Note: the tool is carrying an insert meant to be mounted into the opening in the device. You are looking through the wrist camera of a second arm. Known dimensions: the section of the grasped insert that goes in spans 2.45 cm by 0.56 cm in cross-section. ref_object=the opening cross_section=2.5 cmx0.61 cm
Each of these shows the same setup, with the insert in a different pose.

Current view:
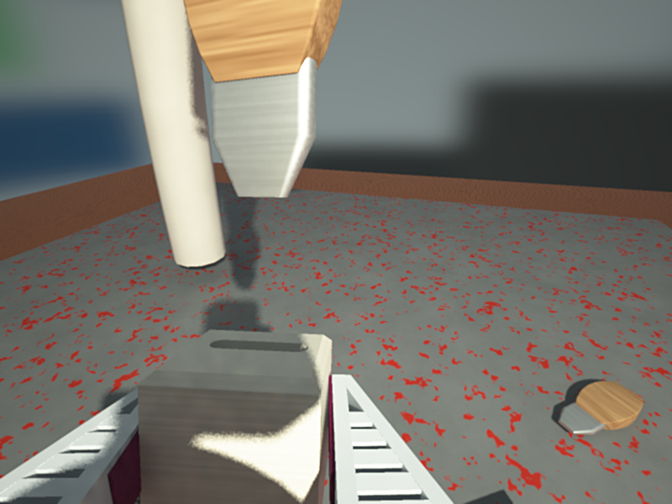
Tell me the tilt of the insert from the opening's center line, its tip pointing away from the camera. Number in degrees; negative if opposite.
2

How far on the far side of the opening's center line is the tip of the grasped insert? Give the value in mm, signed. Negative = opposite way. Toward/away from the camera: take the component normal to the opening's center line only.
-8

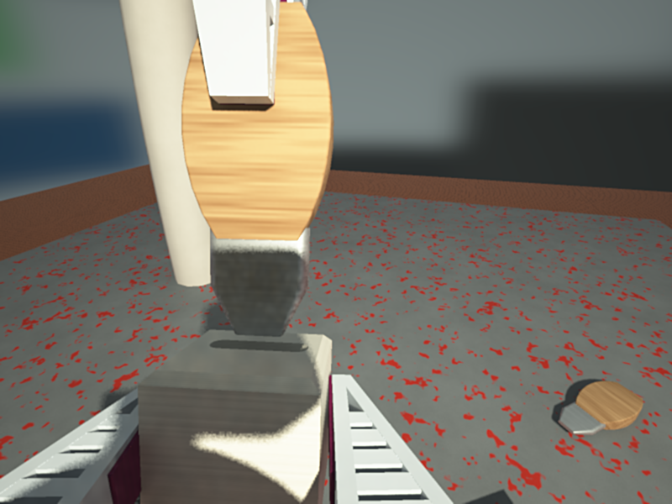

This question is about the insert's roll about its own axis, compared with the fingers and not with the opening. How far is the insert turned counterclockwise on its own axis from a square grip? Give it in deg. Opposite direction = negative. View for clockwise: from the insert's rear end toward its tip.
0

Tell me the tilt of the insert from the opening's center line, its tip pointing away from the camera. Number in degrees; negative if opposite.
0

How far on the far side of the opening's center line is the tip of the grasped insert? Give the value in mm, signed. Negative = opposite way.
0

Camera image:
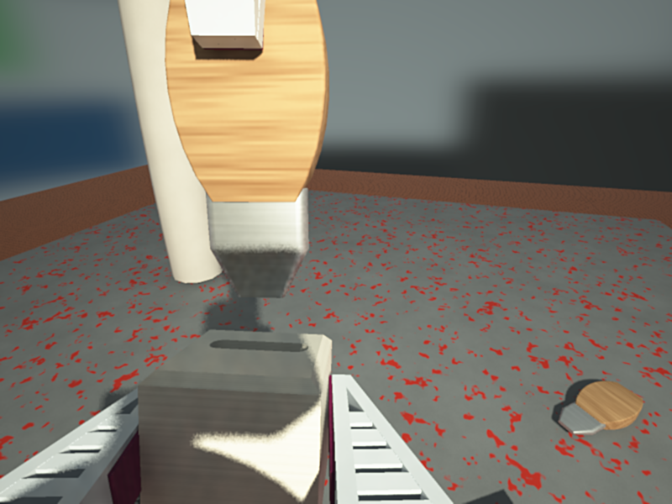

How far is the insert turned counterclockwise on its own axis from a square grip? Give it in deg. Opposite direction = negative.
-1

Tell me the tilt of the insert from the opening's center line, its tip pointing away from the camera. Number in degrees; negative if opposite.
7

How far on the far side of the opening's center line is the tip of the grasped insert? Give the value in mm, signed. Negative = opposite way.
2

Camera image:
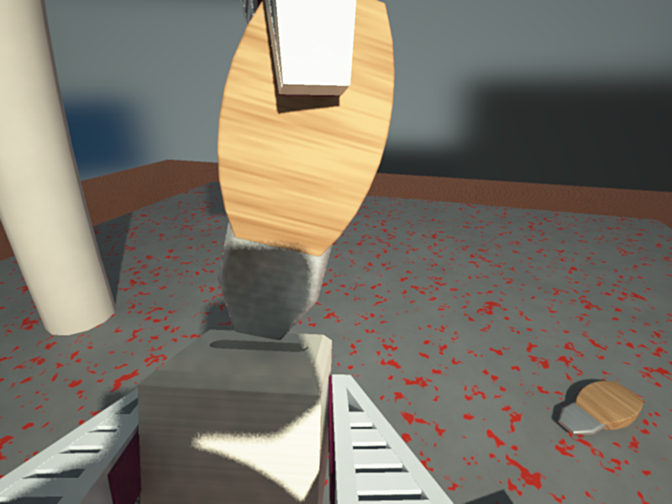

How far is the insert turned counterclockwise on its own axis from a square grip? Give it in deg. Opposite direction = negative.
-10

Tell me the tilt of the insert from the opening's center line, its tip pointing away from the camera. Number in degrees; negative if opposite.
11

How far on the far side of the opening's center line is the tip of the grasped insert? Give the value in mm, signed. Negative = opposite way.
0

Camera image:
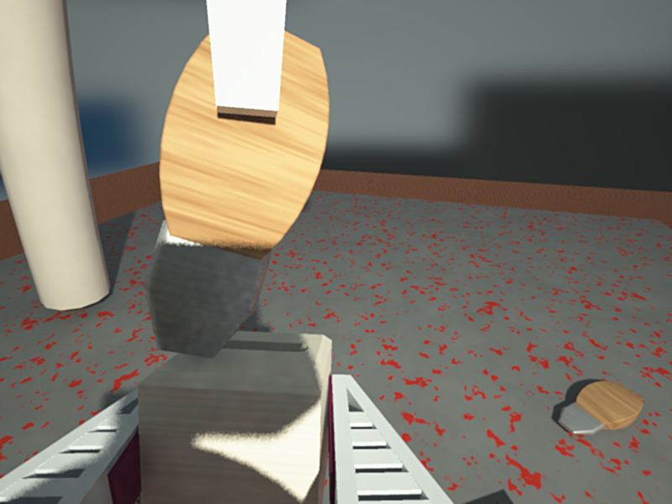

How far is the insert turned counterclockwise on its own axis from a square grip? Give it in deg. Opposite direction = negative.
4

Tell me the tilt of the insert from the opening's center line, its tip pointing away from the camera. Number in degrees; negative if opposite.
-5

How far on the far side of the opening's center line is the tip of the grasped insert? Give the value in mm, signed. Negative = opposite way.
-6

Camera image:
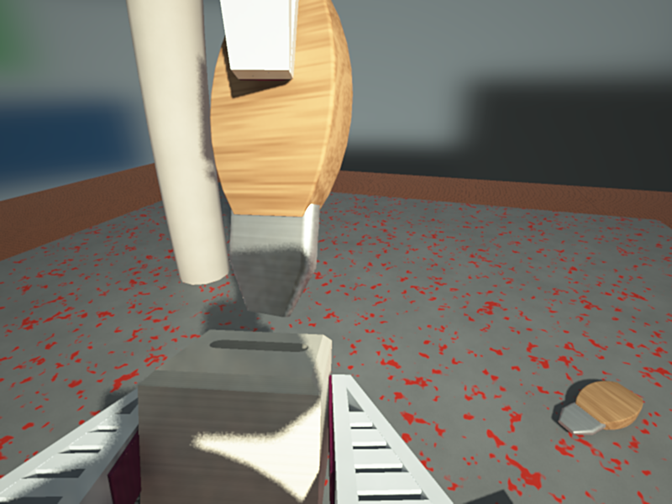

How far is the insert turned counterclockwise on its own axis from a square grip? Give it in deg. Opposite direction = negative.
-22

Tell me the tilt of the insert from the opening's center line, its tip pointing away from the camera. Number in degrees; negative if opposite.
-2

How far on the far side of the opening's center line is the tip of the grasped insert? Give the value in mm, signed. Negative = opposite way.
-1

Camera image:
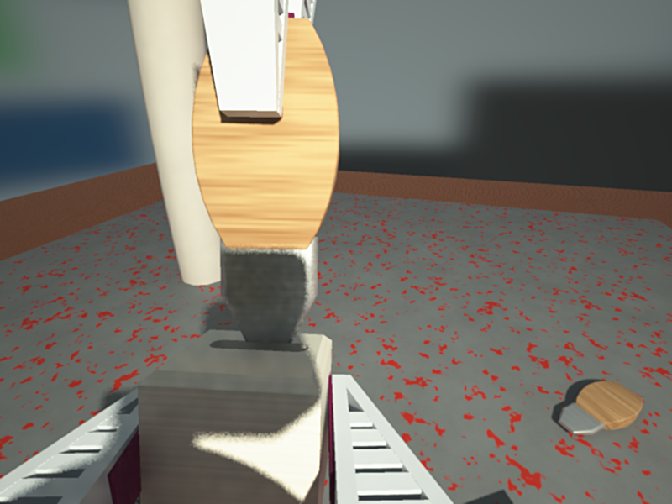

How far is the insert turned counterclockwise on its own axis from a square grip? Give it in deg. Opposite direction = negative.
3

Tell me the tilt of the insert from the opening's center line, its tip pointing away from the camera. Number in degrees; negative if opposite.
0

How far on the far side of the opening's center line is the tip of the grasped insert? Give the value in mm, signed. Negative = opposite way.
1

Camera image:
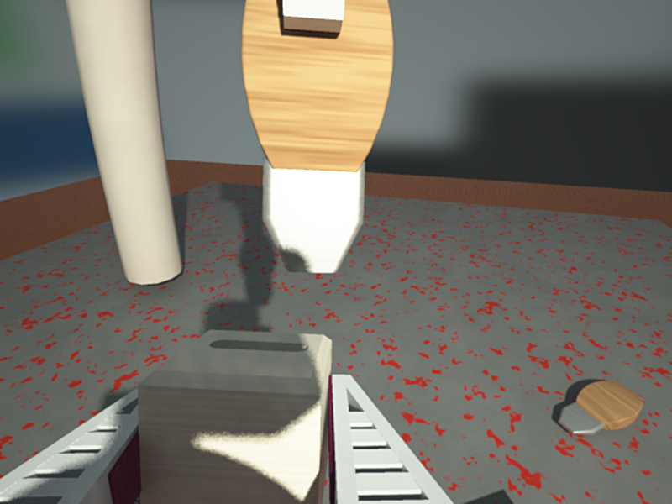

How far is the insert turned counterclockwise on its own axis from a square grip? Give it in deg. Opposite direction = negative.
0

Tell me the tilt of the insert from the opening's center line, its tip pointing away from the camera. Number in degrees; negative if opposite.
-3

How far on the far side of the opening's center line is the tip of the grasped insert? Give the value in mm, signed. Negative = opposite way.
-3
